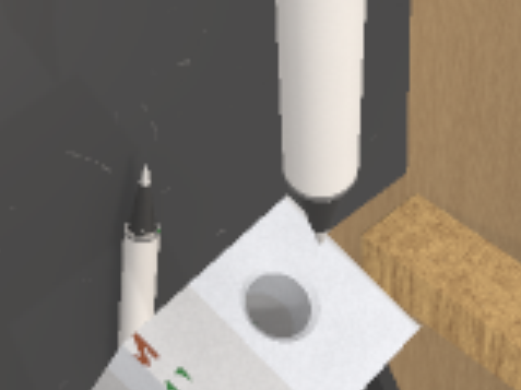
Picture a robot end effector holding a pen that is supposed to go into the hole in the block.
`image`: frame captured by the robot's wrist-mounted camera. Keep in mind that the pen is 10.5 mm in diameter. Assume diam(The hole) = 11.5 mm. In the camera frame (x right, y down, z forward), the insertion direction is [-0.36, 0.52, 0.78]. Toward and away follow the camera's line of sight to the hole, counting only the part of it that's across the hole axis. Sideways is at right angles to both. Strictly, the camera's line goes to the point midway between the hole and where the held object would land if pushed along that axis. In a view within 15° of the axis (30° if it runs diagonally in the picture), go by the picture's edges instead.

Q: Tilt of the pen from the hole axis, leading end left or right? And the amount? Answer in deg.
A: 16 deg right
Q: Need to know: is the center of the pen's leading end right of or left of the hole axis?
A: left
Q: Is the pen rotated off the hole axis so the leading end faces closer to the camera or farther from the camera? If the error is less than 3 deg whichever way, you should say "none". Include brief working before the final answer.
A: Leading end at (320, 241)
50 mm back along its center line: (320, 65)
If it were straight, that would be at (457, 74)
The difference has a component of 63.6 px closer to the camera
At about 6.08 px/mm, that's 63.6 / 6.08 = 10.5 mm
Its back end leans asin(10.5 / 50) = 12° that way, so its leading end points farther from the camera
Answer: farther
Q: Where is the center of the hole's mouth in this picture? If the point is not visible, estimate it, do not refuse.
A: (280, 302)
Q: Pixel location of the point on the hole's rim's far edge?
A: (299, 278)
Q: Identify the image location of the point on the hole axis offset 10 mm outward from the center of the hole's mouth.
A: (301, 277)
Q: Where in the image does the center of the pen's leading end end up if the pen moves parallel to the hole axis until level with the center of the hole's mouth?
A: (278, 292)
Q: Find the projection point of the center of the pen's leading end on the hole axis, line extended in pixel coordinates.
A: (323, 250)
